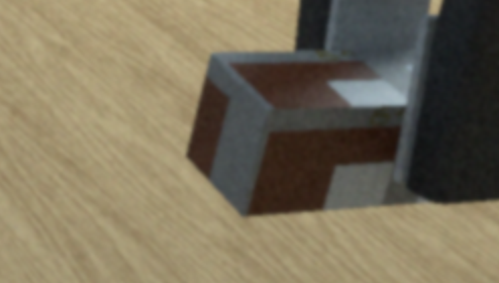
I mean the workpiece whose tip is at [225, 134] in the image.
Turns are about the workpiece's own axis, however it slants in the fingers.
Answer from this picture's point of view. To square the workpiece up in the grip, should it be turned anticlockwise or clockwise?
anticlockwise
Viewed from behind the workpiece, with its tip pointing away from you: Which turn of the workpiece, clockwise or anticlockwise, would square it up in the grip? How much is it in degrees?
11 deg clockwise
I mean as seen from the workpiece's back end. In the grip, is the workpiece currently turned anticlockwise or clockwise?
anticlockwise
